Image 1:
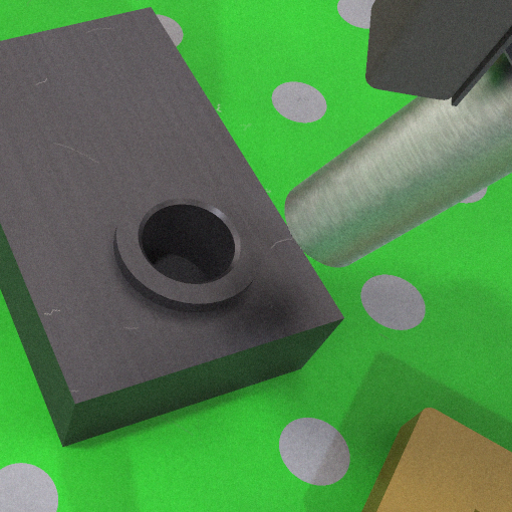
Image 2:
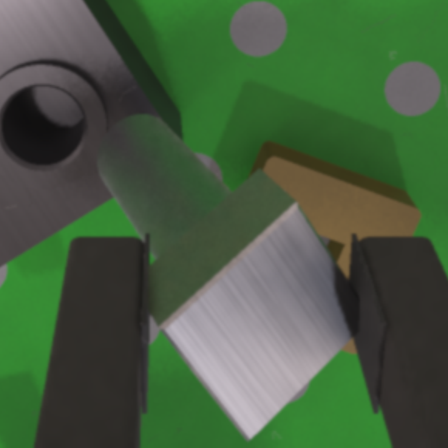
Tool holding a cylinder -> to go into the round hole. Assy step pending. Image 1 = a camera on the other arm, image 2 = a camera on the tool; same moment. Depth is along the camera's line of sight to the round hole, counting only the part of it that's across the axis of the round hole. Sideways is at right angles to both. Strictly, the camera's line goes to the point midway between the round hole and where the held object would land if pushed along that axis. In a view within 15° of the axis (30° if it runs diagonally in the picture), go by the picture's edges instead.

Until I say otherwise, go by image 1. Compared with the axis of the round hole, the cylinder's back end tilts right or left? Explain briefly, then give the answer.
Tip at x=318, y=227
30 mm back along its center line: x=468, y=130
If it were straight, that would be at x=398, y=106
The difference has a component of 76.2 px right
At about 7.62 px/mm, that's 76.2 / 7.62 = 10.0 mm
Its back end leans asin(10.0 / 30) = 19° that way, so its tip points left
Answer: right
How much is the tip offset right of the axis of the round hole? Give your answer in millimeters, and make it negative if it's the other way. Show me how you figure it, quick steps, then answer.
Tip at x=318, y=227, round hole at x=189, y=239
Gap along the axis ≈ 11.6 mm
Pushed straight in, it lands at x=295, y=263
Its miss has a component of 104.7 px right
Scale that way ≈ 5.55 px/mm
Offset = 104.7 / 5.55 = 18.9 mm
Answer: 18.9
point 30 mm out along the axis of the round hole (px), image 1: x=234, y=133
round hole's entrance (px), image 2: x=42, y=127
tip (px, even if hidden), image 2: x=134, y=151
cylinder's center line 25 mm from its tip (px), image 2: x=183, y=212
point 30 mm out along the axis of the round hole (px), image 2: x=17, y=198
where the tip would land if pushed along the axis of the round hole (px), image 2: x=136, y=127
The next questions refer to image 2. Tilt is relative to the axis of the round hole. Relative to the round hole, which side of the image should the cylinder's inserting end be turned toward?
Right
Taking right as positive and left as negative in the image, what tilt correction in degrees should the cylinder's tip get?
20°
